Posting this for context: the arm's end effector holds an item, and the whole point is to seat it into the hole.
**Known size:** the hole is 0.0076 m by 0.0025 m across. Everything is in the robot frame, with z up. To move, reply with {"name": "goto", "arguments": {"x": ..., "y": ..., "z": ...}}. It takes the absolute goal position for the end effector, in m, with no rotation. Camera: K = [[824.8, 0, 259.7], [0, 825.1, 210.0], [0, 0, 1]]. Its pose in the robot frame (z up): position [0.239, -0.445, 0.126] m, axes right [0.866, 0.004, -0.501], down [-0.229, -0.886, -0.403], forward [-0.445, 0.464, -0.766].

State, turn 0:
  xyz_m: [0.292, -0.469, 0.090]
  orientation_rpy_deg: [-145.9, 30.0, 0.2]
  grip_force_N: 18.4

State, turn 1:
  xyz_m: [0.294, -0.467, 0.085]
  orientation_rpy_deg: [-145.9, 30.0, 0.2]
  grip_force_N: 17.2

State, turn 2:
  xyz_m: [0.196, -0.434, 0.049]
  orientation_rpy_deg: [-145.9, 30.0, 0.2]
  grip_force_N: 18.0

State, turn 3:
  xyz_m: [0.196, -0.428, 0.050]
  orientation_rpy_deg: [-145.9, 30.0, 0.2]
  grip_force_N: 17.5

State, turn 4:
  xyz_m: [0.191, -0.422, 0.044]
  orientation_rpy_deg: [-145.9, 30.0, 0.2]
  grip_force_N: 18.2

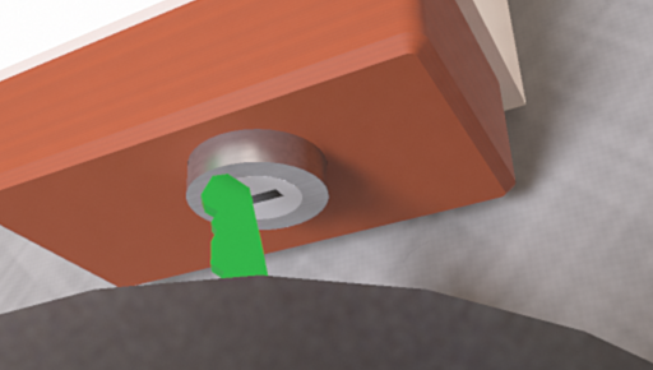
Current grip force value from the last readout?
18.2 N
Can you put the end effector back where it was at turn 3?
{"name": "goto", "arguments": {"x": 0.196, "y": -0.428, "z": 0.050}}
